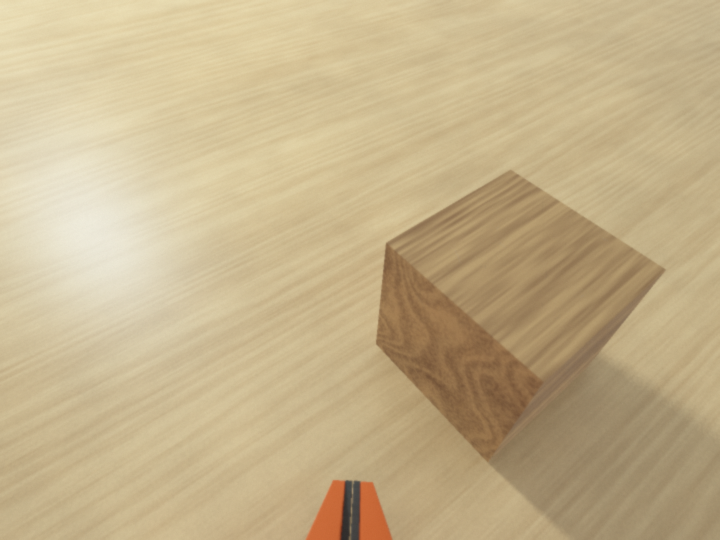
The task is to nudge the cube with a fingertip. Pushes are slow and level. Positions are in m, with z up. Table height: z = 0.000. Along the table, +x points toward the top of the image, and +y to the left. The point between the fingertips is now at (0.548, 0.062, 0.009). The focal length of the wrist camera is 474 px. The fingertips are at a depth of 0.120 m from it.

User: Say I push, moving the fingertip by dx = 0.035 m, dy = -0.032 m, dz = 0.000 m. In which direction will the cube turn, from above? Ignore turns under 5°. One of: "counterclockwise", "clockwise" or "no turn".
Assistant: no turn

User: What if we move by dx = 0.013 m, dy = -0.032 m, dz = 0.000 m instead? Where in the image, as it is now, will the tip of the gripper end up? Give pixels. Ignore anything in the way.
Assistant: (471, 441)

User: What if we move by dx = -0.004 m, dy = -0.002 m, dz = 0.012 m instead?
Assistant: (363, 494)
